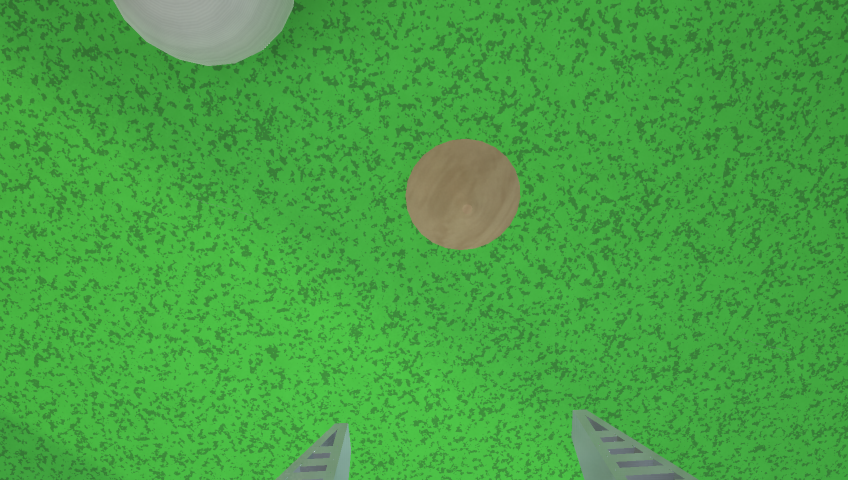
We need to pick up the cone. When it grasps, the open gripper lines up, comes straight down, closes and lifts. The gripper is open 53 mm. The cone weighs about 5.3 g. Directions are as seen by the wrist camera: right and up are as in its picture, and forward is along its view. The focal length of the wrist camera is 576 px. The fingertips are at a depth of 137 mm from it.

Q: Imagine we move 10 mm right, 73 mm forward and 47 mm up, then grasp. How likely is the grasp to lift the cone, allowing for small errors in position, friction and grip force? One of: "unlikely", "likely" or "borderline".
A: unlikely

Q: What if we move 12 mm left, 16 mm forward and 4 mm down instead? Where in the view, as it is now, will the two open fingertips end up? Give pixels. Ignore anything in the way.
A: (312, 432) and (512, 420)

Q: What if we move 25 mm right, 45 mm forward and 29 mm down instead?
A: (446, 478) and (613, 469)

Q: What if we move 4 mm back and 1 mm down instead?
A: (347, 449) and (577, 436)
